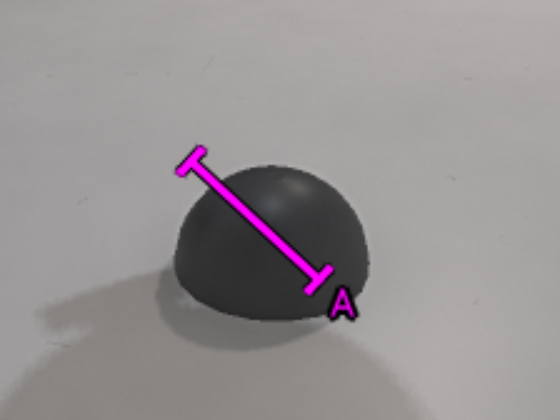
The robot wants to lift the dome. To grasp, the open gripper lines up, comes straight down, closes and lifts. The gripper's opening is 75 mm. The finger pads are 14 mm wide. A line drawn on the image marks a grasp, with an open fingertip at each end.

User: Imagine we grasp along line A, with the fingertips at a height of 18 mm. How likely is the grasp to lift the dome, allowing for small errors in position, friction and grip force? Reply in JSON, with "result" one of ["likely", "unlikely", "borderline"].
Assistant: {"result": "unlikely"}
